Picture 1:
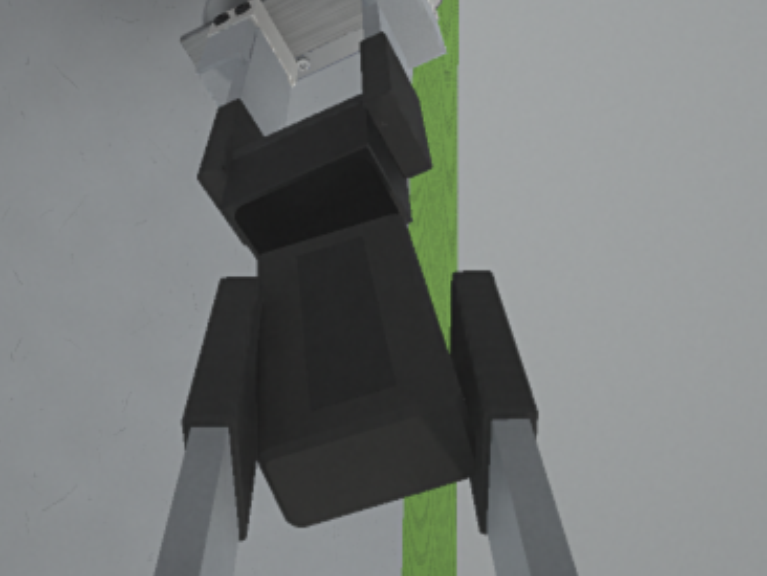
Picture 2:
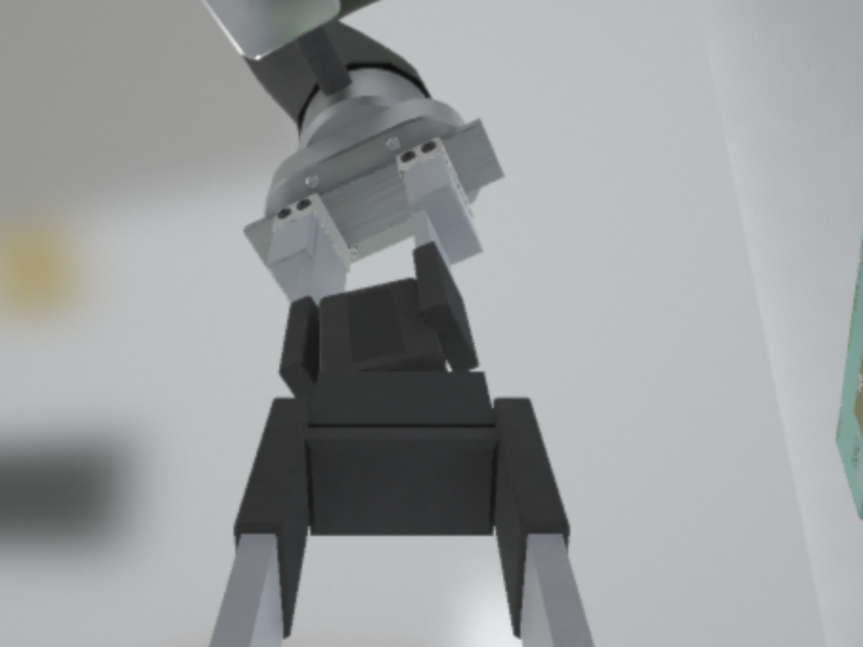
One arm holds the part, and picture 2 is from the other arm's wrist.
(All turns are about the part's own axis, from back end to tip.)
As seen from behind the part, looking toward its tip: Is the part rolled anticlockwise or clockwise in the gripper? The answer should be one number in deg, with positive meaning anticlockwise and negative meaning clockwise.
14
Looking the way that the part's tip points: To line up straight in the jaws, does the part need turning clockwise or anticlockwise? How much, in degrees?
Clockwise, 14°
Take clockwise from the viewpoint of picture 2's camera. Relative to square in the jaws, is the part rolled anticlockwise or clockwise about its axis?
Clockwise
